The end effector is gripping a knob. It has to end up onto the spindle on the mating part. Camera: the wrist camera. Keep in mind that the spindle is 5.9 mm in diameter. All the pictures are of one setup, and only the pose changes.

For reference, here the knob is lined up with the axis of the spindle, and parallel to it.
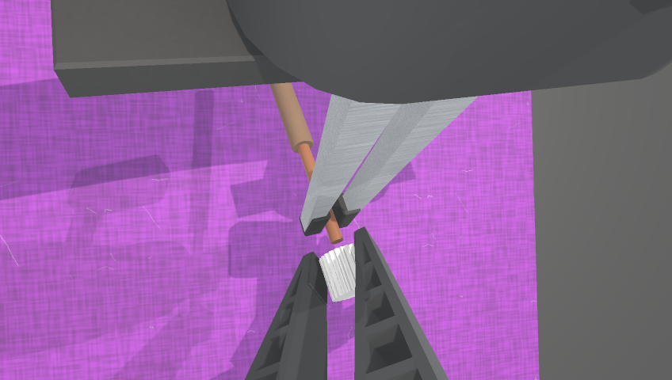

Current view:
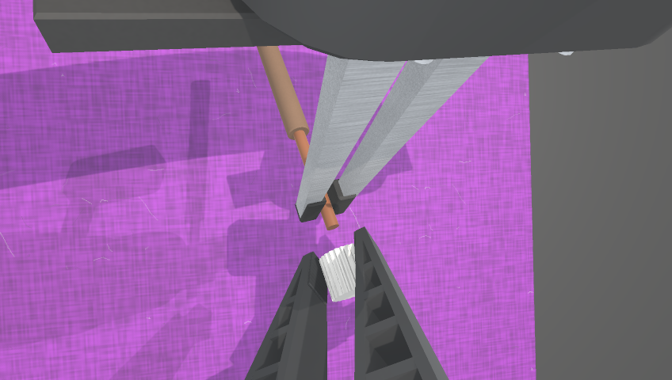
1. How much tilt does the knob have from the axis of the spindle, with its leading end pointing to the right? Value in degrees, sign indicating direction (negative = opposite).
0
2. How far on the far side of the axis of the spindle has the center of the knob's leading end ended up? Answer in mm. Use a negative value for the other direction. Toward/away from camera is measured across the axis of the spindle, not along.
3.1
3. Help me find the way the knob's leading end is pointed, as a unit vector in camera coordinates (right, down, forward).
[-0.33, -0.85, 0.41]

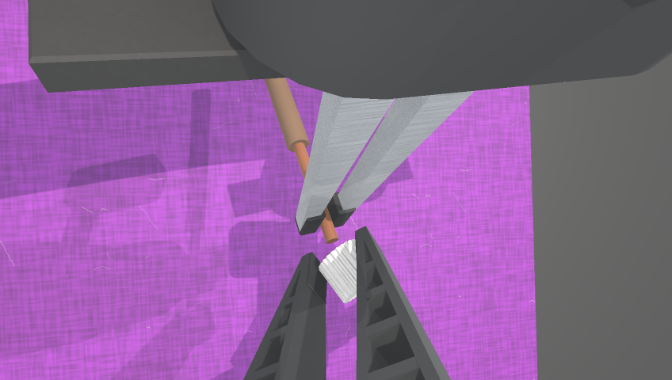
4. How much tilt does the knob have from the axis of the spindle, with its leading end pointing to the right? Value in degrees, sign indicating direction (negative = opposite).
-18
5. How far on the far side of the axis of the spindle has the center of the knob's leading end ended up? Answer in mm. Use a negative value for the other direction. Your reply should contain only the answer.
1.9
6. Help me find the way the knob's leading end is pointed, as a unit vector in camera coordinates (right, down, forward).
[-0.60, -0.70, 0.38]

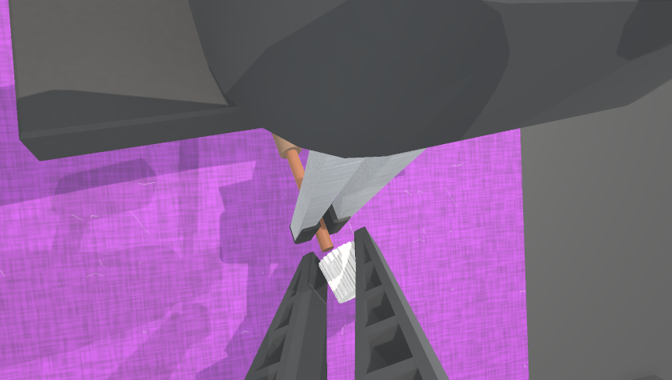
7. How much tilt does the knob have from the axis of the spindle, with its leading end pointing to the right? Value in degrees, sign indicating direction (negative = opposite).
-9
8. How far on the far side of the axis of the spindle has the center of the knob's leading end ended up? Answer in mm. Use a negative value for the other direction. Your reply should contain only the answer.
-0.6
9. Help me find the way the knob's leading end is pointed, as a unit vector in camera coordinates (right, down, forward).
[-0.49, -0.77, 0.40]

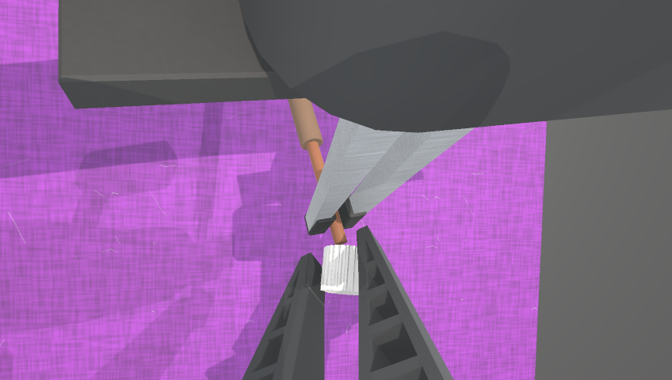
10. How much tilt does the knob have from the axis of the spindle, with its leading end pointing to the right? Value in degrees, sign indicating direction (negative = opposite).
21
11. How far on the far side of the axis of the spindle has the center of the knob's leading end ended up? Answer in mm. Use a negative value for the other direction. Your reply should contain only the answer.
-0.4
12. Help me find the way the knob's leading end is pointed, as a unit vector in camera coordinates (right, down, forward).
[0.08, -0.93, 0.35]

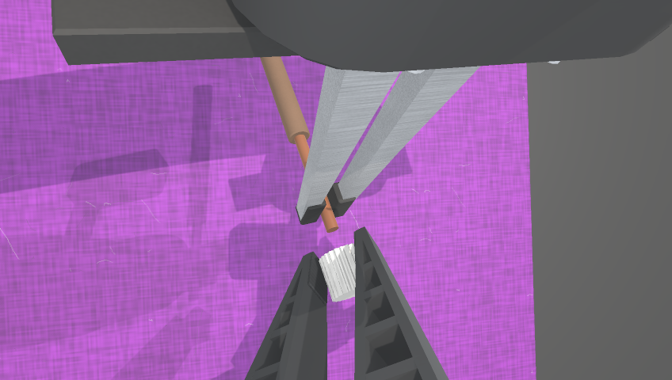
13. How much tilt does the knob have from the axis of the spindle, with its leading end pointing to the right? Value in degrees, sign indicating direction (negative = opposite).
0
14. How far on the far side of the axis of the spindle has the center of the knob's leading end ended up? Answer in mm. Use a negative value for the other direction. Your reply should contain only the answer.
0.1
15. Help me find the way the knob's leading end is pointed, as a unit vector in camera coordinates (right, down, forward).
[-0.33, -0.85, 0.41]

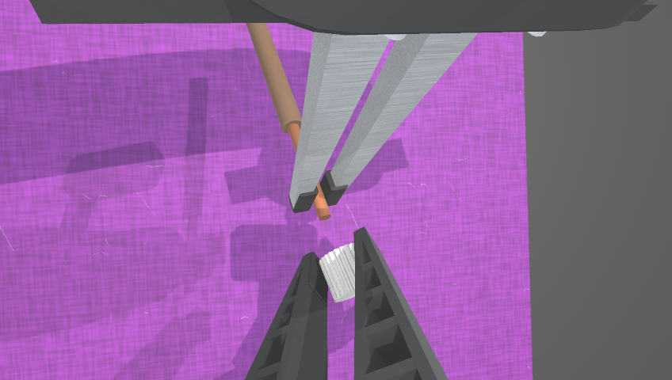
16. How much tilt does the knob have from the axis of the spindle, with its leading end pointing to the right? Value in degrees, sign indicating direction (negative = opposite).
-4
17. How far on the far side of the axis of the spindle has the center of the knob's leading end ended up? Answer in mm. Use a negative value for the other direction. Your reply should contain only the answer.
2.9
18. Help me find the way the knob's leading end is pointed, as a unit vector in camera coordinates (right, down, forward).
[-0.39, -0.83, 0.40]

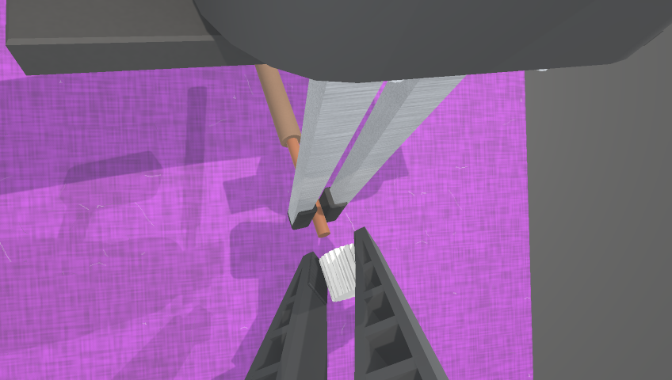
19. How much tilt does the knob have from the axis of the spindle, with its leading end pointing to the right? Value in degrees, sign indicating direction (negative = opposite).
0
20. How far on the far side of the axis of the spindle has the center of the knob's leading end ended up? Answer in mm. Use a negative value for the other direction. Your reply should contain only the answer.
1.5
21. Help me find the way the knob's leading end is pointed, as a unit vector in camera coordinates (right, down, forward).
[-0.33, -0.85, 0.41]
